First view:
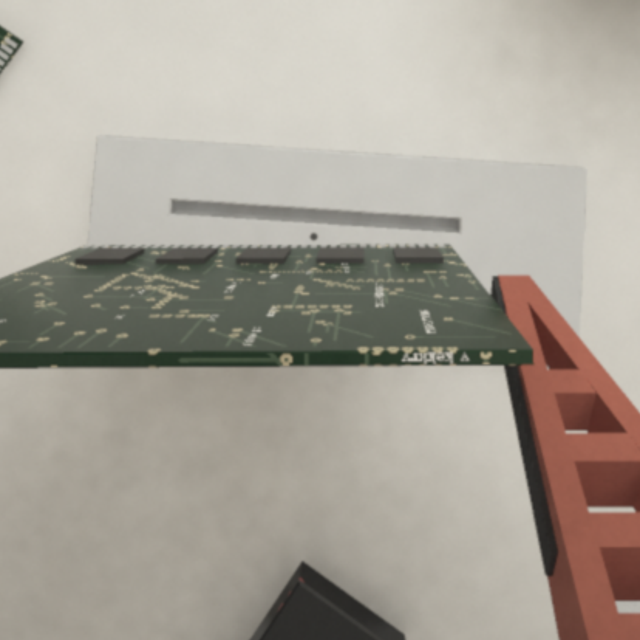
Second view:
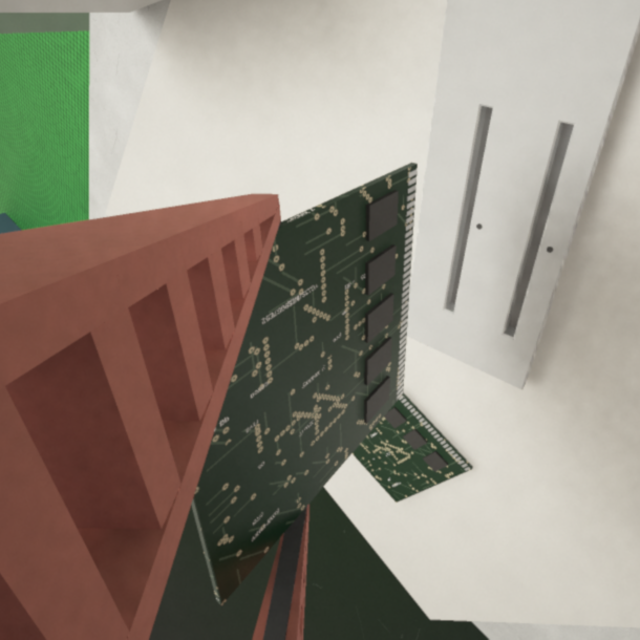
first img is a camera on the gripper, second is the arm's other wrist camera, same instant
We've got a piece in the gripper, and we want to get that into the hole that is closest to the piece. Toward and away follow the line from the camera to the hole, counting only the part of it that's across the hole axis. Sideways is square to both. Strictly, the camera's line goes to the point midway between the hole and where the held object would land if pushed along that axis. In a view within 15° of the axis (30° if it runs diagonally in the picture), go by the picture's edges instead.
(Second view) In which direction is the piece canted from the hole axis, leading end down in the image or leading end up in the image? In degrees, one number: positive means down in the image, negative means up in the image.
3
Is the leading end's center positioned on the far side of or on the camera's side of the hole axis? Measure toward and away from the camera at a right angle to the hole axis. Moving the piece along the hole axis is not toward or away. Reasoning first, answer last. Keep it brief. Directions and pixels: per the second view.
Leading end at (407, 292), hole at (465, 221)
Gap along the axis ≈ 39.8 mm
Pushed straight in, it lands at (463, 237)
Its miss has a component of 13.0 px away from the camera
Scale that way ≈ 2.49 px/mm
Offset = 13.0 / 2.49 = 5.2 mm
Answer: far side
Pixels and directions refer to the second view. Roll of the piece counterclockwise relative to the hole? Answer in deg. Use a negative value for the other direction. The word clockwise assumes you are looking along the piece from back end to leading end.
4
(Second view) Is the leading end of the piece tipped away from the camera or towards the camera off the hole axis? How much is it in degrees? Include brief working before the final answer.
If it were straight, the piece would be seen about 43° from end-on
It's seen about 44° from end-on
Its back end leans 44 - 43 = 1° away from the camera, so its leading end points towards the camera
Answer: towards, 1°
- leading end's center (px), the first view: (268, 248)
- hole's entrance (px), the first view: (315, 216)
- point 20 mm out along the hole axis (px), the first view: (308, 231)
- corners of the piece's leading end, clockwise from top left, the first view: (92, 245), (442, 243), (442, 251), (92, 253)
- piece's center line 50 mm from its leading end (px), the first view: (213, 312)
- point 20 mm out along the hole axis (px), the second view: (440, 245)
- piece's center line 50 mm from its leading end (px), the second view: (273, 408)
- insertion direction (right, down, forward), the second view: [0.51, -0.38, 0.77]
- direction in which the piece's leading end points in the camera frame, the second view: [0.55, -0.36, 0.75]
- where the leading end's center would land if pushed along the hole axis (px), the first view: (291, 216)
